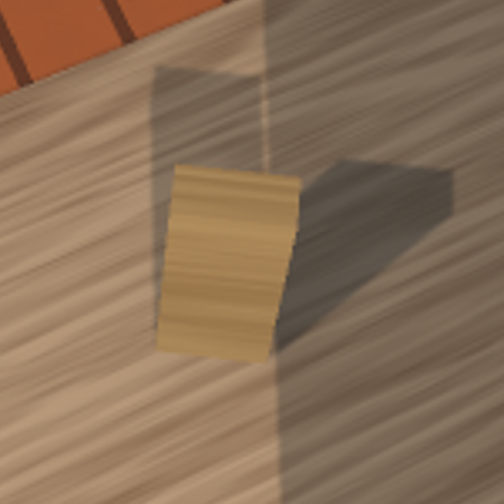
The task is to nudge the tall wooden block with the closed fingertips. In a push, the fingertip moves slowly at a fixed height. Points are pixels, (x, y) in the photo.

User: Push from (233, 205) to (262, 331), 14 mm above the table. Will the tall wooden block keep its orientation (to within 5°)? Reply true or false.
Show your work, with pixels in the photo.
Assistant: In the photo, it goes mostly down.
The center of mass is at (223, 269). Projected to the push's height, it's at (216, 312).
The push's line passes right of the center of mass.
Pushing down, right of the center of mass, turns it clockwise.
Answer: false
